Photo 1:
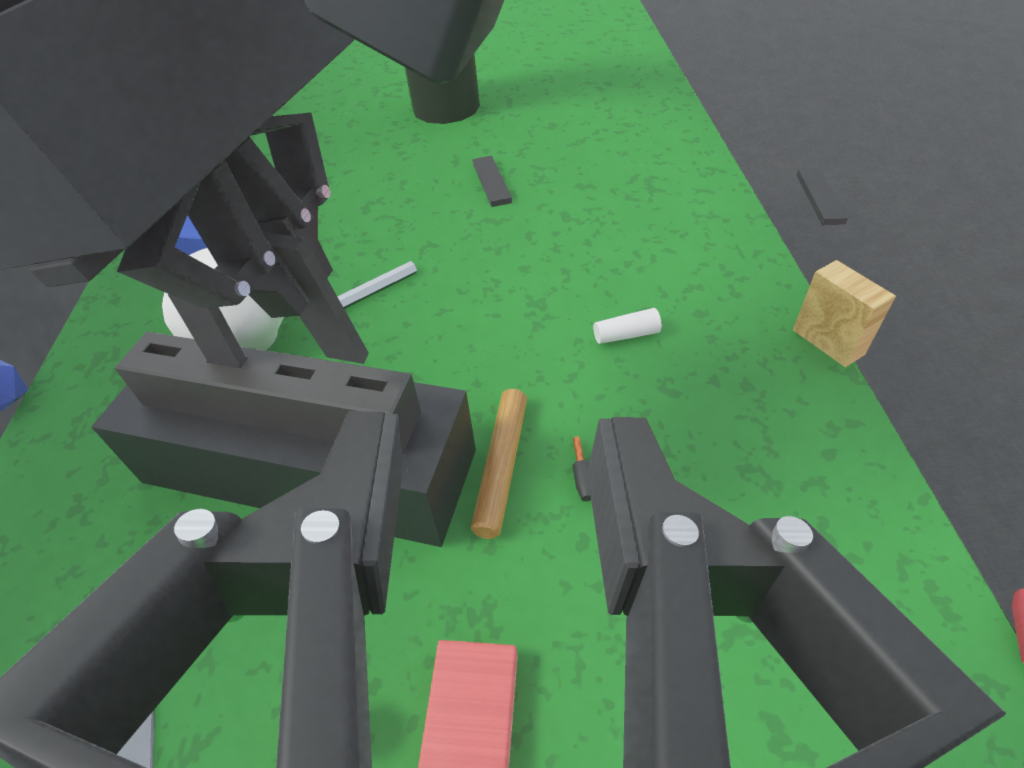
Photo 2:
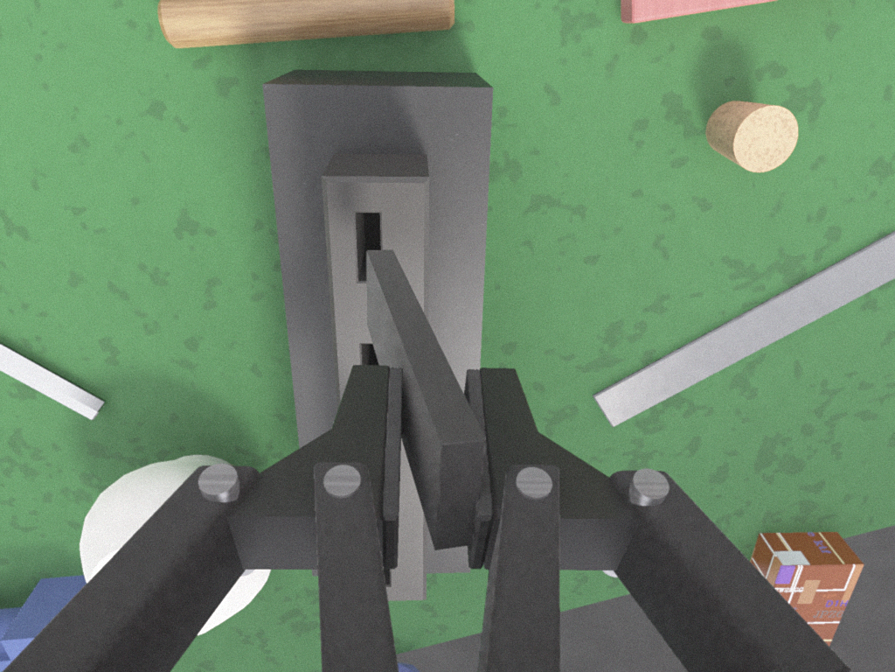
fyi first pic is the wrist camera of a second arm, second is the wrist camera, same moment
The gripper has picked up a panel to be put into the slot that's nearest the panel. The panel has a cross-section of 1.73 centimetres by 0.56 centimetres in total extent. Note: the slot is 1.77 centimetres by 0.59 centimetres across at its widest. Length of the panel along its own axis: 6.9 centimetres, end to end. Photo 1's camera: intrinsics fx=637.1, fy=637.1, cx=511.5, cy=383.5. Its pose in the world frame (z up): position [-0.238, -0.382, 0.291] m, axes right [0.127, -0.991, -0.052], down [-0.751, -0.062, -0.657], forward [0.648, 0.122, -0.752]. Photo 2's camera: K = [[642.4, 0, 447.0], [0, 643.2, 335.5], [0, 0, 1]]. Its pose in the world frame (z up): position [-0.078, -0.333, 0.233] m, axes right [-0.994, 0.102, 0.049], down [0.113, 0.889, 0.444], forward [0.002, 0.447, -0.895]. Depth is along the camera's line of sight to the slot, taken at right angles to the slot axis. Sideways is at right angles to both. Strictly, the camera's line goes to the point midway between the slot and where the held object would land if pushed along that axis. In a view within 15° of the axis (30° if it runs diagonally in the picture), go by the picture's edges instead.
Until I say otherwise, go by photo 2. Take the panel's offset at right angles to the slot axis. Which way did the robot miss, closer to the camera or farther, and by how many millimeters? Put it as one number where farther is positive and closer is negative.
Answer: +1.2 mm
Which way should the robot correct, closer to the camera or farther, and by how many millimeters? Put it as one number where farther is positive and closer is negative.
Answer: -1.2 mm
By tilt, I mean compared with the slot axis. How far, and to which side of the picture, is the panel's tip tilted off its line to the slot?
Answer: 11° to the left
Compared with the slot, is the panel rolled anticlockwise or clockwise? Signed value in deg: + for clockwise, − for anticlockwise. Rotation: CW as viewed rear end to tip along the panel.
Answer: 2
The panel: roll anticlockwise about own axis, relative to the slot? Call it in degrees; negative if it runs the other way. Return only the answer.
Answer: -2
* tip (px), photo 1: (347, 355)
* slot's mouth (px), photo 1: (366, 383)
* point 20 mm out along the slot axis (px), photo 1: (355, 351)
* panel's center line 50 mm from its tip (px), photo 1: (300, 278)
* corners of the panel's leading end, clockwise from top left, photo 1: (332, 346), (369, 353), (364, 364), (326, 357)
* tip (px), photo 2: (379, 287)
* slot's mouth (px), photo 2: (368, 248)
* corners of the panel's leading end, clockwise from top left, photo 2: (366, 250), (392, 249), (391, 322), (366, 323)
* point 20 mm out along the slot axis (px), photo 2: (363, 277)
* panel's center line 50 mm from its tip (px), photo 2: (427, 414)
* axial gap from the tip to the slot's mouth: 21.1 mm
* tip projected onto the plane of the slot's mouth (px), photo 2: (383, 255)
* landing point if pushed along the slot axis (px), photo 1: (359, 388)
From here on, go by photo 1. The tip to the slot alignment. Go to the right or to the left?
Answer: right
